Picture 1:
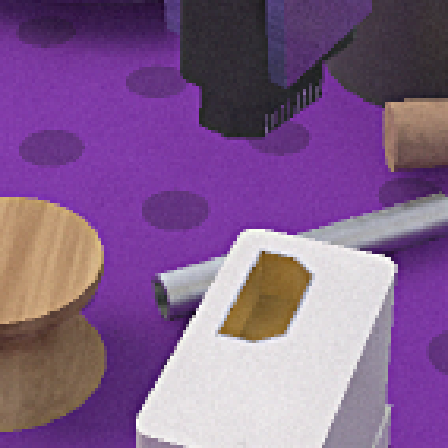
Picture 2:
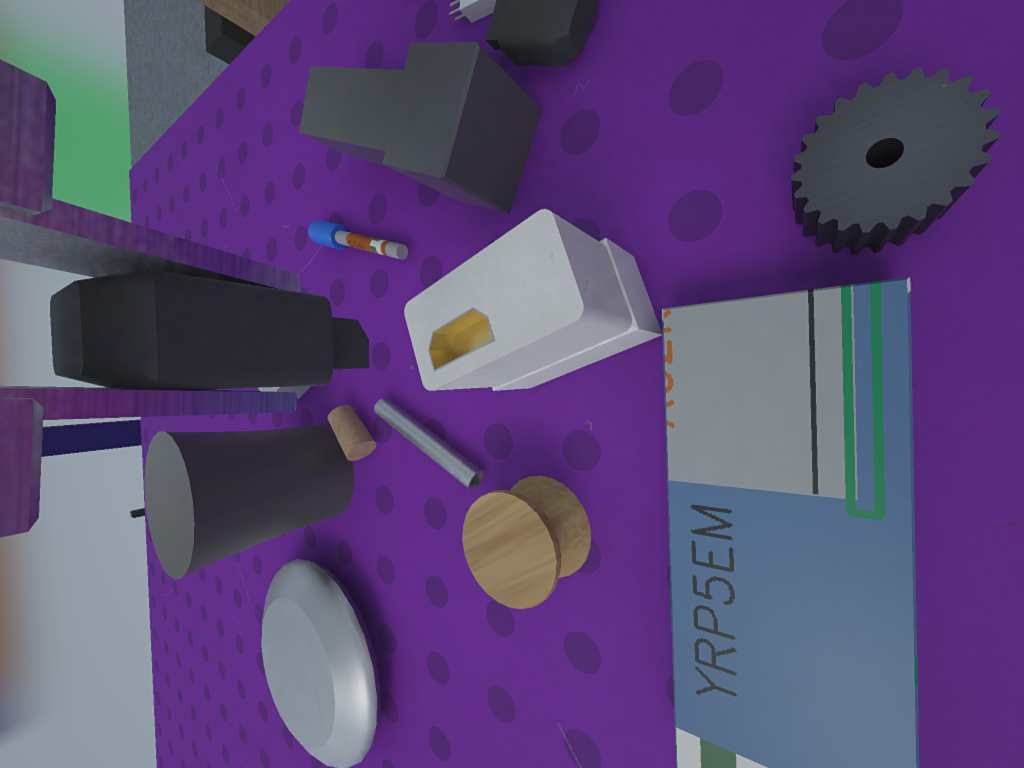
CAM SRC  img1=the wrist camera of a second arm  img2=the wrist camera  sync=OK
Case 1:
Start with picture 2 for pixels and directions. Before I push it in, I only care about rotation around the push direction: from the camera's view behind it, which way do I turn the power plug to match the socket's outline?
Counterclockwise

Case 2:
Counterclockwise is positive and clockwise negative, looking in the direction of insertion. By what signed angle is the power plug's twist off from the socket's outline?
-19.9°

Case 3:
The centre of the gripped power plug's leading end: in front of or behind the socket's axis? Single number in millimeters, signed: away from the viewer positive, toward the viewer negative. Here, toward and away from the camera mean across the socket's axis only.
+2.2

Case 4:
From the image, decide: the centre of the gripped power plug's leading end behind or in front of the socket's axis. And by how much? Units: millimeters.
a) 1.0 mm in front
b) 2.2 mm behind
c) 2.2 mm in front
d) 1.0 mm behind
b

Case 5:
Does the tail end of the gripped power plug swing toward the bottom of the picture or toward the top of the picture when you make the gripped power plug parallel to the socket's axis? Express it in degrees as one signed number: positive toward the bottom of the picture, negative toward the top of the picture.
0.0

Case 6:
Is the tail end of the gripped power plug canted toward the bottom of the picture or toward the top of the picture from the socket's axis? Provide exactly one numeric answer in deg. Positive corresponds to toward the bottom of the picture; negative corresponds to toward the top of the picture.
0.0
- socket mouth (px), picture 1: (269, 297)
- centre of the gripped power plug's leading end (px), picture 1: (268, 107)
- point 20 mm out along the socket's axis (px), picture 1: (273, 199)
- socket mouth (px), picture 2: (457, 338)
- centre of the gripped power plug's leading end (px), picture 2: (336, 345)
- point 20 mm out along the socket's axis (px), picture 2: (400, 333)
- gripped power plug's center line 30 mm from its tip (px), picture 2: (155, 336)
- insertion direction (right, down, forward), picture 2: [0.58, -0.04, 0.81]
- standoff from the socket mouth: 34.9 mm
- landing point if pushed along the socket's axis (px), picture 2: (450, 351)
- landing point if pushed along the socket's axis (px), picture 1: (262, 281)

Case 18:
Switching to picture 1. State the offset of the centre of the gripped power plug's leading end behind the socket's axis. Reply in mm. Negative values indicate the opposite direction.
+4.1

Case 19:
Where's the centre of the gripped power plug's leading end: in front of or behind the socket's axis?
behind
